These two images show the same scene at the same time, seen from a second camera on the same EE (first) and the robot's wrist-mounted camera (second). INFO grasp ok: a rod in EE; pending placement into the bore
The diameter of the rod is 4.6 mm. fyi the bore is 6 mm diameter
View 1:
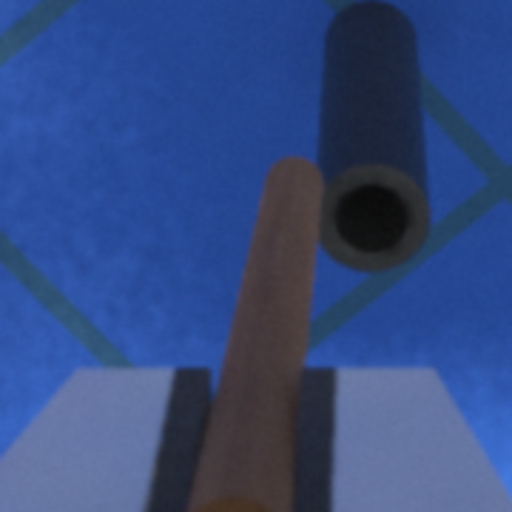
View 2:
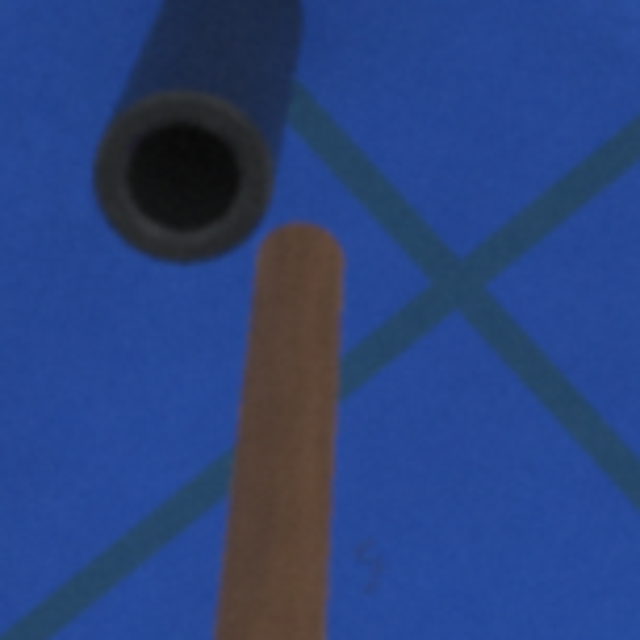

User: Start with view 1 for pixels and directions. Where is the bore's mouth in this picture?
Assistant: (371, 221)
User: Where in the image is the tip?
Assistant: (293, 184)
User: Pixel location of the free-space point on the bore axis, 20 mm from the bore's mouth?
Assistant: (372, 350)
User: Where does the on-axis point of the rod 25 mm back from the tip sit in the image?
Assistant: (279, 275)
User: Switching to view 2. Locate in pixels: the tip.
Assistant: (300, 260)
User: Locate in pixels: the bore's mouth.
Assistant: (182, 180)
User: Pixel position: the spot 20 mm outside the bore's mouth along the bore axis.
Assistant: (145, 299)
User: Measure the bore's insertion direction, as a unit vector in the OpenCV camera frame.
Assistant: [0.00, -0.23, 0.97]
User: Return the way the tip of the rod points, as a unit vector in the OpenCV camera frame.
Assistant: [0.00, -0.42, 0.91]
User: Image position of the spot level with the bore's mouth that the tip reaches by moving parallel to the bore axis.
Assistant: (301, 252)
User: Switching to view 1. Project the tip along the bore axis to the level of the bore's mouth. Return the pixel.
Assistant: (294, 176)
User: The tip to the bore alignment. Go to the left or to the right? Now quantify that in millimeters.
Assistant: 6.4 mm right
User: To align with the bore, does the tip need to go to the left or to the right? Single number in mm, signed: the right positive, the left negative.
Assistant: 6.4
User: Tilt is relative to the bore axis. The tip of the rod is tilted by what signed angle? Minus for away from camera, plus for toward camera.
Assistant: -12°
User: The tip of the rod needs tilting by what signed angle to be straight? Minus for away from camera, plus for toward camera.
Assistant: +12°
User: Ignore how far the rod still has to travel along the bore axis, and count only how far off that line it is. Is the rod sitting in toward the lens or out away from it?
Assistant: in
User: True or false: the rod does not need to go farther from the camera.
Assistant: False
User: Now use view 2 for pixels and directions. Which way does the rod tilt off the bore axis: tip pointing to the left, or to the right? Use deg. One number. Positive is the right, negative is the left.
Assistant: -2
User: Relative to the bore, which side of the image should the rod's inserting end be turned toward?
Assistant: Right
